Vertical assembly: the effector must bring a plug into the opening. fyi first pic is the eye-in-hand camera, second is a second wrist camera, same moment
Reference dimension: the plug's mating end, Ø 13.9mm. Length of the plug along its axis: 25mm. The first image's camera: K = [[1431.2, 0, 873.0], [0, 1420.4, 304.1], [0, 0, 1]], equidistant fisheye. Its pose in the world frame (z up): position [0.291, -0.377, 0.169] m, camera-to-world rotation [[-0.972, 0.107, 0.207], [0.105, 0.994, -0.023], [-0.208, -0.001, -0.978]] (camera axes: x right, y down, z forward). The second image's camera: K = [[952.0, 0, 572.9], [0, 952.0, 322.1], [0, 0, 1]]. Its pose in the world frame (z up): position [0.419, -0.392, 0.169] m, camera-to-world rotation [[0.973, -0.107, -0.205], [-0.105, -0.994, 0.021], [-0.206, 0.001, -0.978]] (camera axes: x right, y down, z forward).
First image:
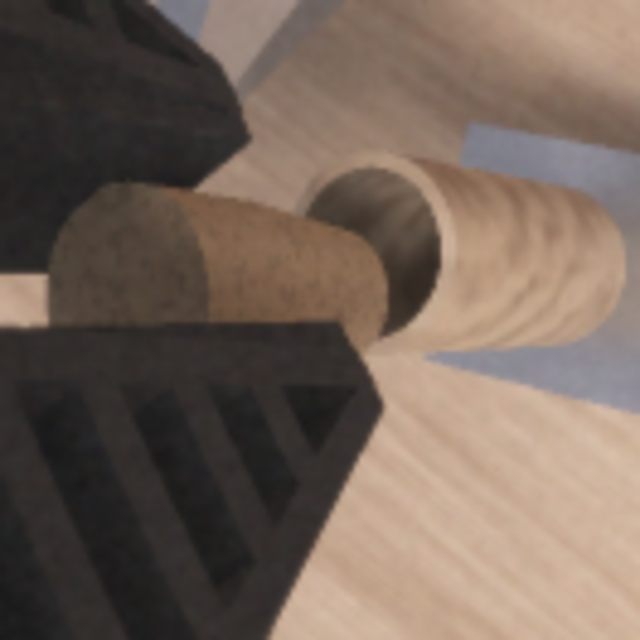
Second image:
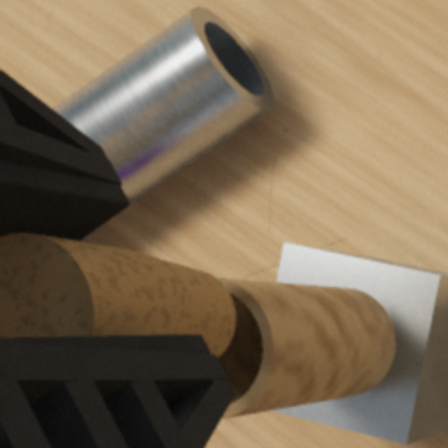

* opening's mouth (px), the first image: (366, 253)
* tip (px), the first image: (329, 296)
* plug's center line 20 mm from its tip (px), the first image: (170, 295)
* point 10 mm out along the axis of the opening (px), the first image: (297, 249)
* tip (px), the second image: (191, 318)
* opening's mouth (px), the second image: (207, 348)
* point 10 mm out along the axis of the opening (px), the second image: (153, 351)
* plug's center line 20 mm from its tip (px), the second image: (62, 317)
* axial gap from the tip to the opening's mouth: 4.3 mm
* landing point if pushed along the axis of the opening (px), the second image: (213, 318)
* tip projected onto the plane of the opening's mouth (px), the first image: (358, 297)
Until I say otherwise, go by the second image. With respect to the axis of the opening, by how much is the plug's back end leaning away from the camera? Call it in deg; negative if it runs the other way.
0
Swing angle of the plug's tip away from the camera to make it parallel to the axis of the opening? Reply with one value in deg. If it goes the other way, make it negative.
0
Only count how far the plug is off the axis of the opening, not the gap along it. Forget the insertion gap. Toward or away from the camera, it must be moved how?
Away from the camera
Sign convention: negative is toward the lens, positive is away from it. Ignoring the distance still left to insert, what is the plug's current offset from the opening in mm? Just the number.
-0.9
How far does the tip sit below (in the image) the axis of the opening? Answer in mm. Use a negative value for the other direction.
-3.6
